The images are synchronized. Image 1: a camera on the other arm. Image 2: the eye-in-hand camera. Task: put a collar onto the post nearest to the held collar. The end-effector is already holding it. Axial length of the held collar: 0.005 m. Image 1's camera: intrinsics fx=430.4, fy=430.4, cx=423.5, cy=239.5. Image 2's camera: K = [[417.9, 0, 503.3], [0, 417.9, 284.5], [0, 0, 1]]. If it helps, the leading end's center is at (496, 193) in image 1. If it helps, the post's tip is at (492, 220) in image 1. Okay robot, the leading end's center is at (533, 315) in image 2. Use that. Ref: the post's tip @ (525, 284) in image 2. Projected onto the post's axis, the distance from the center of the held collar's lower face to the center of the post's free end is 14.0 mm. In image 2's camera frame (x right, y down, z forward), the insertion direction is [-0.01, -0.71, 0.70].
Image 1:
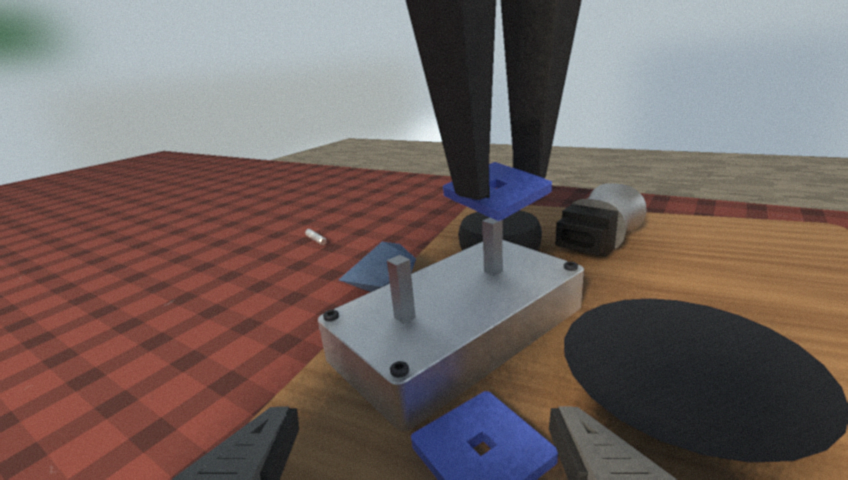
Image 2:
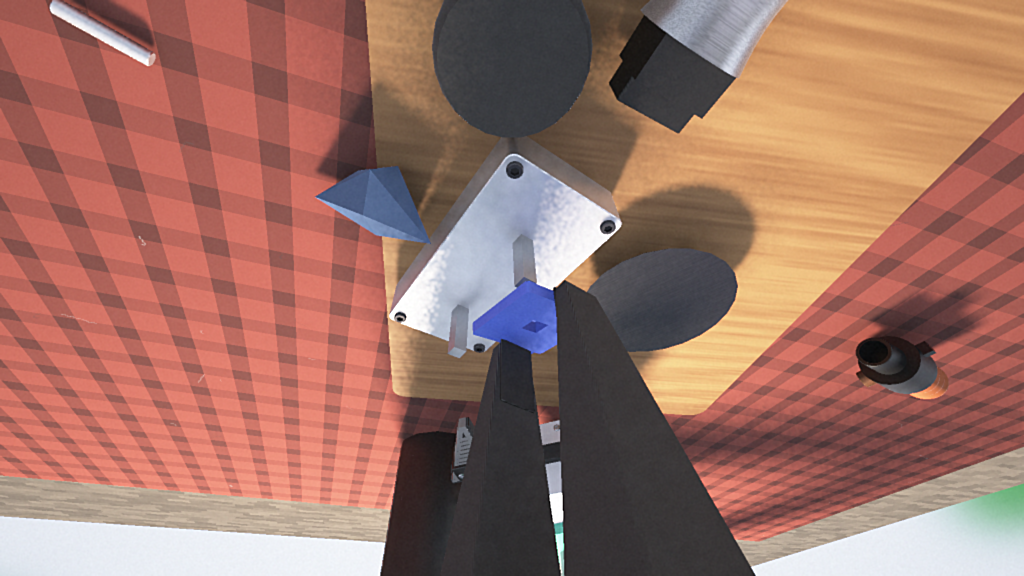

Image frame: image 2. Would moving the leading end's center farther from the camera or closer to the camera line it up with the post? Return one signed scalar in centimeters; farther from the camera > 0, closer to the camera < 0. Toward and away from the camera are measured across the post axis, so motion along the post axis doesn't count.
-0.3
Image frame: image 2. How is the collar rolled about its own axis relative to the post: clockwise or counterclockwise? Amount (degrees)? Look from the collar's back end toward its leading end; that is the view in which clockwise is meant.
clockwise, 2°
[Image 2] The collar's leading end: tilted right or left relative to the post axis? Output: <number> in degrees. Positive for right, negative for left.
-1
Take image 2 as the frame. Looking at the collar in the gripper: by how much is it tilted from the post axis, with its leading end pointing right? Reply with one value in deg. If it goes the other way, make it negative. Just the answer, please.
-1
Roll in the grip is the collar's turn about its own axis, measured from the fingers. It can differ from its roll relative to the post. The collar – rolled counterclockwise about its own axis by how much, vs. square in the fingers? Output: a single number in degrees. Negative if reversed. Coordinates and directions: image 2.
-1
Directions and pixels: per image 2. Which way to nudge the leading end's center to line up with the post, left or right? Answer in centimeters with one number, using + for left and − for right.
0.2
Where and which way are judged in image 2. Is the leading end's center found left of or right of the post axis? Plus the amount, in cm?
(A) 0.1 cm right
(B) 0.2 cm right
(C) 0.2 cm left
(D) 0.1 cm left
B
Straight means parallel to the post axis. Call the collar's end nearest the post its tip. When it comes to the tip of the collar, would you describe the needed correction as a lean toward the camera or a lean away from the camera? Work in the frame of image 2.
Away
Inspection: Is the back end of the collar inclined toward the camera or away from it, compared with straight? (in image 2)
The back end is inclined 10° away from the camera.
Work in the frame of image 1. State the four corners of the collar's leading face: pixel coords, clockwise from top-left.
(442, 195), (494, 170), (552, 191), (498, 222)
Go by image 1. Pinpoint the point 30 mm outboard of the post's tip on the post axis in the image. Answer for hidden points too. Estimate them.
(490, 157)
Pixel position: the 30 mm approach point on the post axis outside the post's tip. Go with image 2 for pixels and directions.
(529, 345)
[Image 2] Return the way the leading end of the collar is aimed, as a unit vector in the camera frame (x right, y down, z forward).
[-0.05, -0.82, 0.57]
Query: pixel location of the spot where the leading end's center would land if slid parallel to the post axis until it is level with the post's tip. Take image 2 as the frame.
(531, 289)
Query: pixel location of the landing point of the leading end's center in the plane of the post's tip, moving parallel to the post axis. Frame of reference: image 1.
(497, 222)
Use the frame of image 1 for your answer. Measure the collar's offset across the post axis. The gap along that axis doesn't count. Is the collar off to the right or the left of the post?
It's off to the right.
